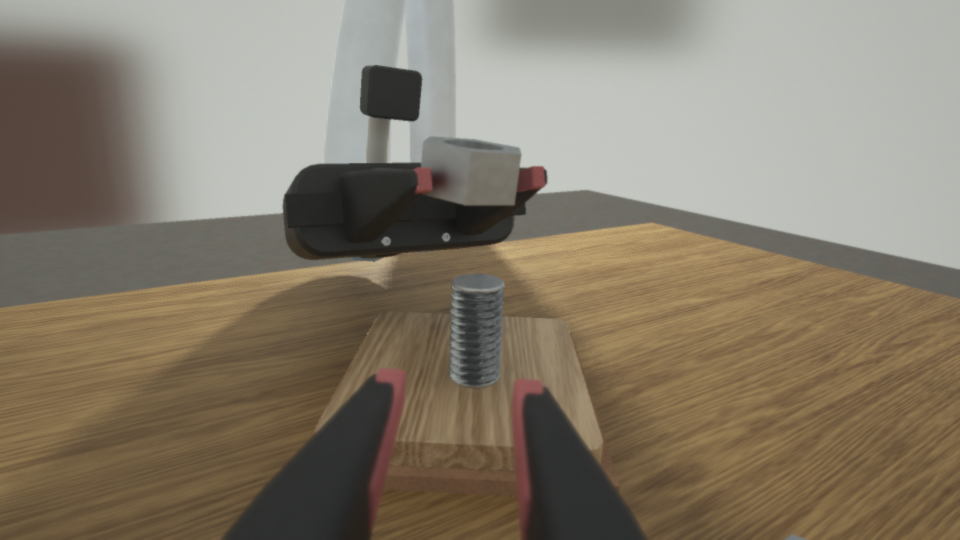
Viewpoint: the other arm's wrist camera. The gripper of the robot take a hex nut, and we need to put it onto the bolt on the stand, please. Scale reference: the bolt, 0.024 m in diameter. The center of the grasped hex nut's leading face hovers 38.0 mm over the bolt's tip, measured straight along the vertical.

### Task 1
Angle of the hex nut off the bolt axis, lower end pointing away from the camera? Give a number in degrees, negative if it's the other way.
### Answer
+2

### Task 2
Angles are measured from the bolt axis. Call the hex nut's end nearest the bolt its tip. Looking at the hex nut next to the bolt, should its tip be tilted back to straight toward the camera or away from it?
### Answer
Its tip should be tilted back toward the camera.

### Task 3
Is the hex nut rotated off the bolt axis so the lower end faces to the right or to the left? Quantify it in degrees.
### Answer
5 degrees left

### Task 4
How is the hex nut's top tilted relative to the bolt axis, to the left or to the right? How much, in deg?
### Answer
5 degrees right
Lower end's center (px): (467, 194)
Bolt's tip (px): (477, 281)
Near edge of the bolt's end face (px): (477, 289)
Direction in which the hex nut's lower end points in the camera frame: [-0.12, 0.94, 0.32]
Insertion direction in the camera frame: [-0.04, 0.96, 0.29]
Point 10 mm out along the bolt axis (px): (478, 259)
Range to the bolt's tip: 24.5 cm
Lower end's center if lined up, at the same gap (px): (481, 194)
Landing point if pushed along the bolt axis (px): (465, 280)
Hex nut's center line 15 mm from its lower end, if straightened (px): (469, 157)
